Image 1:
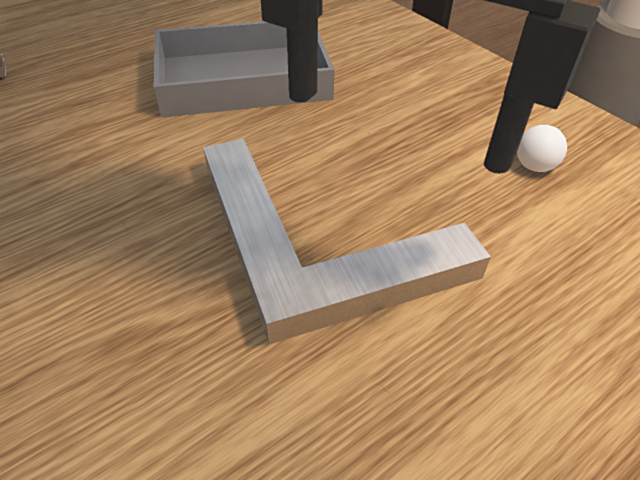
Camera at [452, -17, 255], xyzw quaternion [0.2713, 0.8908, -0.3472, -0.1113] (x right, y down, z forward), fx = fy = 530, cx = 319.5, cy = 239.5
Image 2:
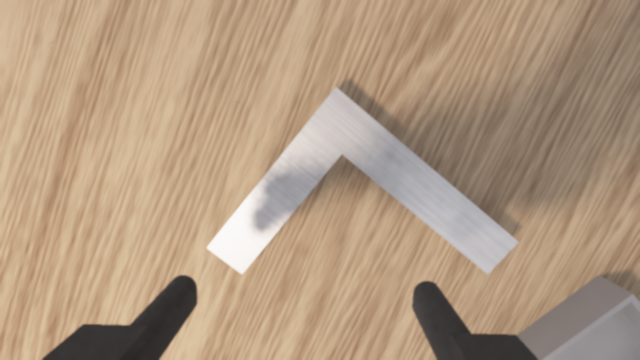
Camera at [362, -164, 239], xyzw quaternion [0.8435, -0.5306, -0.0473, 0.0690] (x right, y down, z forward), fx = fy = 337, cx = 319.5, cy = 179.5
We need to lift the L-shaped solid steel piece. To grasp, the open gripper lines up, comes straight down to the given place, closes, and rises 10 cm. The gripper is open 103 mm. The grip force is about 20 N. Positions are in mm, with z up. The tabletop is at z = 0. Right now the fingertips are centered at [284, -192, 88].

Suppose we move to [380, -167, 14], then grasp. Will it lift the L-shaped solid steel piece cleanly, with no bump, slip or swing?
No.
